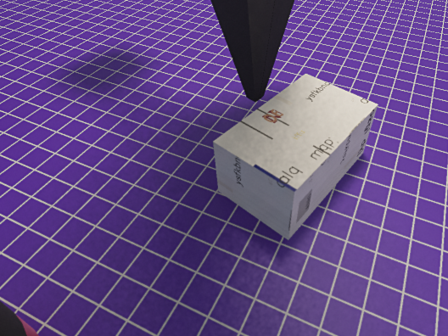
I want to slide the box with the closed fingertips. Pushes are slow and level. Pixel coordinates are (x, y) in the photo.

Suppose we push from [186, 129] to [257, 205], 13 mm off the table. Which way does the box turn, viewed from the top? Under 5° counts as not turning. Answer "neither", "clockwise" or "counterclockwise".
counterclockwise
